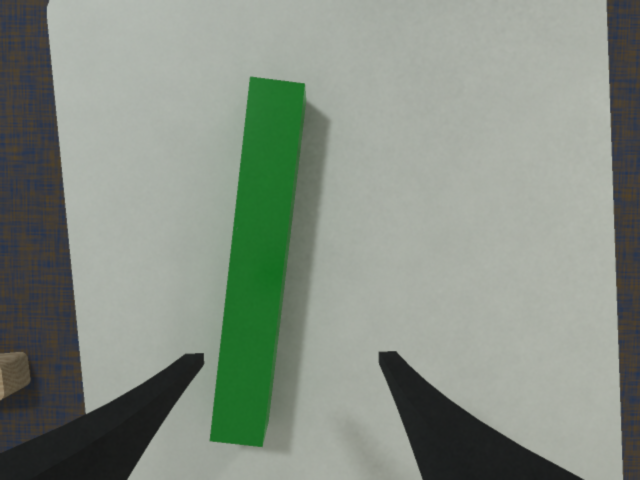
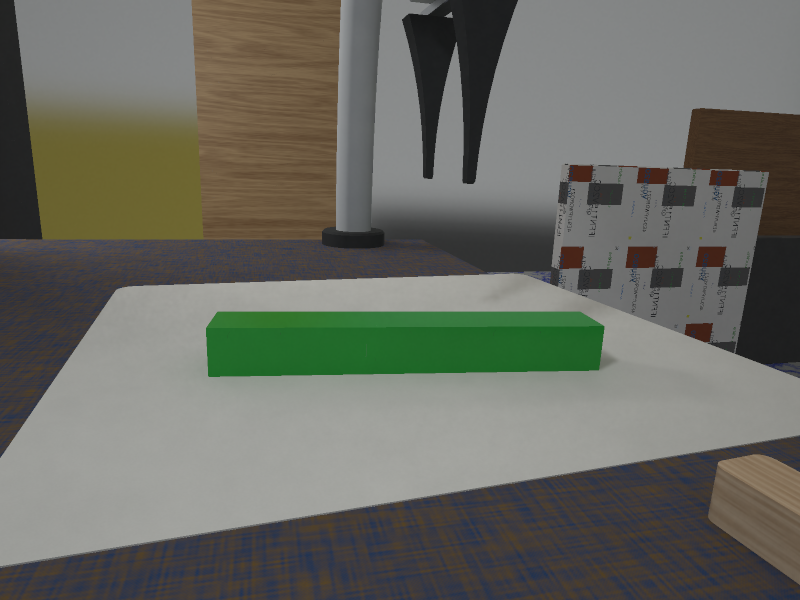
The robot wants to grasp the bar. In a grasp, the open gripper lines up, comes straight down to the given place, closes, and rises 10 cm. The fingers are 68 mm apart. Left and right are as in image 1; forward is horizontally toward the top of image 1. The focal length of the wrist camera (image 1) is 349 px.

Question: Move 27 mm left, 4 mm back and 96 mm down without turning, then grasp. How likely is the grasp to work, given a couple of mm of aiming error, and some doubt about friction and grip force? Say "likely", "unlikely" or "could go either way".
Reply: likely

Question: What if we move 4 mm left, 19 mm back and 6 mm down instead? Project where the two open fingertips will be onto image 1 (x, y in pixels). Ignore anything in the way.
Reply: (200, 398) and (366, 397)

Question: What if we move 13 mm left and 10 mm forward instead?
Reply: (170, 334) and (345, 332)
